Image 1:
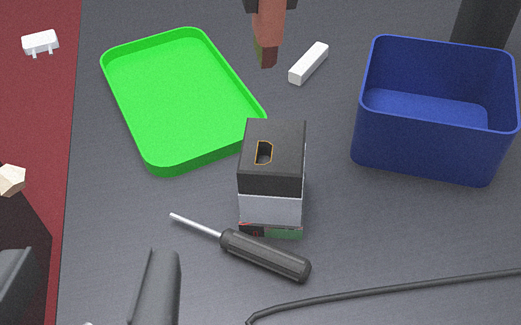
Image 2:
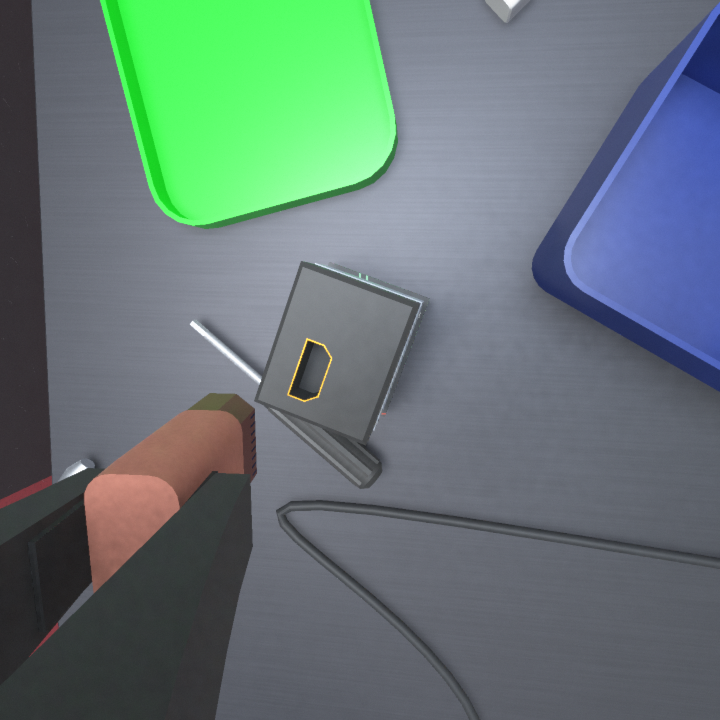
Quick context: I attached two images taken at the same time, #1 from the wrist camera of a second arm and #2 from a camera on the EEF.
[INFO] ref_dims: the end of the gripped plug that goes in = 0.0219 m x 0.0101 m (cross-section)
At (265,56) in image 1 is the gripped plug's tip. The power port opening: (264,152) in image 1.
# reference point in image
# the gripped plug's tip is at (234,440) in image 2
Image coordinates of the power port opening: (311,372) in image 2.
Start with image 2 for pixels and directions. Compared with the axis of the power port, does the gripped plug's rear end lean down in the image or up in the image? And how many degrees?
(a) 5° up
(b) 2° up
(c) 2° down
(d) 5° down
d
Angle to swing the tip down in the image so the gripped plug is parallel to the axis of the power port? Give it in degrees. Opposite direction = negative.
5
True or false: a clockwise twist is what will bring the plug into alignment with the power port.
True
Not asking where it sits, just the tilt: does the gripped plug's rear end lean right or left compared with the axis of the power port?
right
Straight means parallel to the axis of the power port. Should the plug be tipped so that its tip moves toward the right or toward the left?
Its tip should move toward the right.
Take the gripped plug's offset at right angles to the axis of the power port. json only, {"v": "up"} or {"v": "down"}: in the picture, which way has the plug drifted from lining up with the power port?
{"v": "down"}
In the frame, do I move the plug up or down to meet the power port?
up
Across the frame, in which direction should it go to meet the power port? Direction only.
left
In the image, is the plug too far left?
No
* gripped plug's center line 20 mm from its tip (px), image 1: (267,28)
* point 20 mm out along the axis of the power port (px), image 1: (263,133)
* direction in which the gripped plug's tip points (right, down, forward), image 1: [-0.05, 0.61, 0.79]
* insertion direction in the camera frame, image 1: [0.03, 0.66, 0.75]
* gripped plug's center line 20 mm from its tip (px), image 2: (202,476)
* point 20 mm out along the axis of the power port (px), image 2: (298,380)
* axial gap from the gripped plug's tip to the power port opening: 88 mm
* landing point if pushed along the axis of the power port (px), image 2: (317,379)
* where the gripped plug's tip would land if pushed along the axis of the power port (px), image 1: (268,154)
